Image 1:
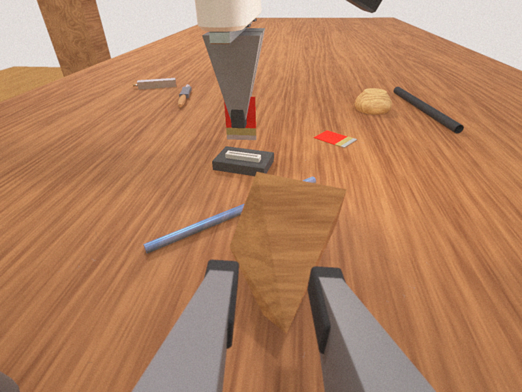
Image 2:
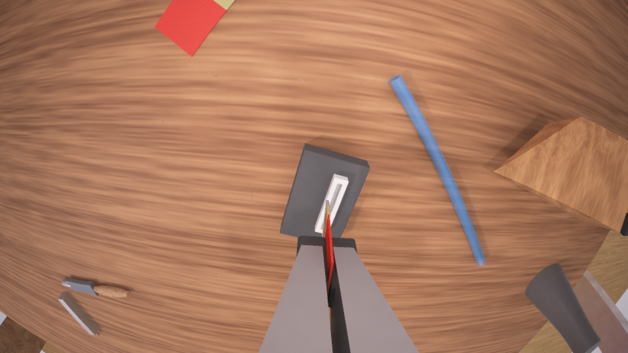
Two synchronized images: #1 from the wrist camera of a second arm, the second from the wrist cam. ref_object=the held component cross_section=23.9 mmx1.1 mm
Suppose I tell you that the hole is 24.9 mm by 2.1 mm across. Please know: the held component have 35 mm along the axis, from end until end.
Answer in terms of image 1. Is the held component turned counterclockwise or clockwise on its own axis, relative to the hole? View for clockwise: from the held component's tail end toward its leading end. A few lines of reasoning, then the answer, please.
Across its leading end, its midline runs from (227, 139) to (256, 139)
Matched to the hole, that would run from (227, 137) to (255, 141)
So it's rolled about 12° counterclockwise
=> Counterclockwise

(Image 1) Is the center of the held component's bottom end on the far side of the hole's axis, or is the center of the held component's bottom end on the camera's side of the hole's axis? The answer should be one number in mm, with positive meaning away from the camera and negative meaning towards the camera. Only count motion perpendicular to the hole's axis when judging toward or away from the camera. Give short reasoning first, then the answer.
Image 1: leading end at (241, 139), hole at (243, 154)
Image 2: leading end at (324, 225), hole at (331, 208)
Let g be the gap along the axis, d the offset away from image 1's camera, and s the offset to the right in image 1
s ≈ -0.5 mm
In image 1 it looks 11.8 mm out along the axis: 0.89 g + 0.45 d = 11.8
In image 2 it looks -3.3 mm across the axis (right is positive): -1.0 d + 0.02 s = -3.3
Solving: g = 11.6 mm, d = 3.3 mm
=> 3.3

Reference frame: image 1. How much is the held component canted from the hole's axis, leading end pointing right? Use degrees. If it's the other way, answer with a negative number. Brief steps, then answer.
Leading end at (241, 139)
10 mm back along its center line: (241, 127)
If it were straight, that would be at (241, 127)
The difference has a component of 0.0 px left
At about 1.26 px/mm, that's 0.0 / 1.26 = 0.0 mm
Its tail end leans asin(0.0 / 10) = 0° that way
=> 0
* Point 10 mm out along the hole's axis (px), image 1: (242, 142)
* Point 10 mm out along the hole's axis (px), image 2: (332, 221)
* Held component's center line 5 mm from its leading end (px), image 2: (324, 232)
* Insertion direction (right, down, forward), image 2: [0.00, -0.44, 0.90]
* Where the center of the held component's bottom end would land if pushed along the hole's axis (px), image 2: (323, 209)
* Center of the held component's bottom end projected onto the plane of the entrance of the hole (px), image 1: (242, 152)

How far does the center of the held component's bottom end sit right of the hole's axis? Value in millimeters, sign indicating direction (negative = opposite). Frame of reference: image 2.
-3.3

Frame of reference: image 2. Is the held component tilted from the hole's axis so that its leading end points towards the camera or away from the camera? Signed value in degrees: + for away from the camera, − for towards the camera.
0
